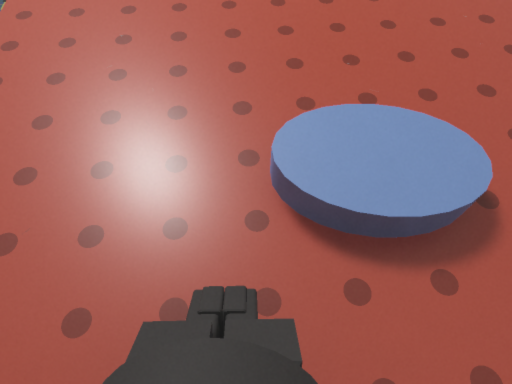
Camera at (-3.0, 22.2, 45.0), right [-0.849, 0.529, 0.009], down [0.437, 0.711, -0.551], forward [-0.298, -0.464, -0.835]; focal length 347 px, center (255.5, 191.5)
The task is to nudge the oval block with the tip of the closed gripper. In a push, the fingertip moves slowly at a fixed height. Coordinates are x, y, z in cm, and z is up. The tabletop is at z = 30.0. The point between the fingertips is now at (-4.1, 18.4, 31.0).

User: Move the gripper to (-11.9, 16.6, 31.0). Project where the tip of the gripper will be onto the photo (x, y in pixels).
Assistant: (347, 189)

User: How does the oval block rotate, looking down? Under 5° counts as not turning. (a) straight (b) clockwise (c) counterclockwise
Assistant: a
